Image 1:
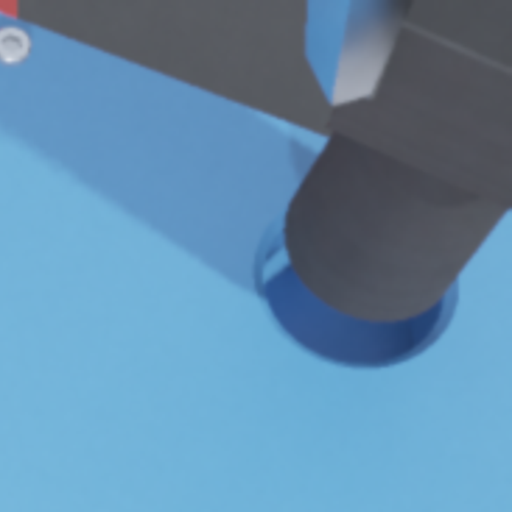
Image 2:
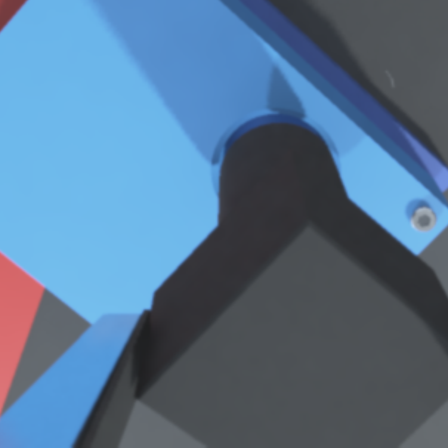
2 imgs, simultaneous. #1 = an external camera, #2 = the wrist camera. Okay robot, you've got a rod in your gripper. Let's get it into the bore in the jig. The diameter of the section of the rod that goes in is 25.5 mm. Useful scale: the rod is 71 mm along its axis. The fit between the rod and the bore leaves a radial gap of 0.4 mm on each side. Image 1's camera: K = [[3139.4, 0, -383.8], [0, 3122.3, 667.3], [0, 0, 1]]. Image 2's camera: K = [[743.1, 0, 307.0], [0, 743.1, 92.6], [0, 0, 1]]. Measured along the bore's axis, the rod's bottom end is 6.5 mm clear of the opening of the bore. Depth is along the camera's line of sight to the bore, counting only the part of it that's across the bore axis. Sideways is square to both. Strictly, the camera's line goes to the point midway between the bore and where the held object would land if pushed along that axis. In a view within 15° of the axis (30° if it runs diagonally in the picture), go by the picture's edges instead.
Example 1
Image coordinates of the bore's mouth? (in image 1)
[356, 277]
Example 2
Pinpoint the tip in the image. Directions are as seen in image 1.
[366, 247]
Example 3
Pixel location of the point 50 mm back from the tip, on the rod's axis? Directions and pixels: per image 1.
[493, 64]
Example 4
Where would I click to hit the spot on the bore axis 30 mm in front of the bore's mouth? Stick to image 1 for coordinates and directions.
[406, 170]
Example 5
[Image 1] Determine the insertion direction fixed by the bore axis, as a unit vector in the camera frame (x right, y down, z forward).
[-0.01, 0.37, 0.93]
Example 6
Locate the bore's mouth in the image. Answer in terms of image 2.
[275, 171]
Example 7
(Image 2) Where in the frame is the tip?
[277, 175]
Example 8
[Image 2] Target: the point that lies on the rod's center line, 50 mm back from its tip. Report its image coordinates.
[298, 295]
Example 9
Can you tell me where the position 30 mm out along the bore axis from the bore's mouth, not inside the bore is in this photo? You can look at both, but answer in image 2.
[272, 221]
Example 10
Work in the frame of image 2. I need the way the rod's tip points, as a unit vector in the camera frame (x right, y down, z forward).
[-0.10, -0.26, 0.96]
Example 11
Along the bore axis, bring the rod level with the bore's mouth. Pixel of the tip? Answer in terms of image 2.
[278, 166]
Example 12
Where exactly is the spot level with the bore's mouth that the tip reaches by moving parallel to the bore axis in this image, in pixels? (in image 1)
[356, 269]
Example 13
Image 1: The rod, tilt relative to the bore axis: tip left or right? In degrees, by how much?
Left, 5 deg
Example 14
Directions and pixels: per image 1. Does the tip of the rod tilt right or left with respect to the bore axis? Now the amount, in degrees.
Left, 5 deg
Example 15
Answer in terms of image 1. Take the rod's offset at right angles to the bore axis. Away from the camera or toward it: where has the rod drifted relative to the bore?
Away from it
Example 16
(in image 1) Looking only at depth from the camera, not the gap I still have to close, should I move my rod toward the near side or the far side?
Toward the near side.
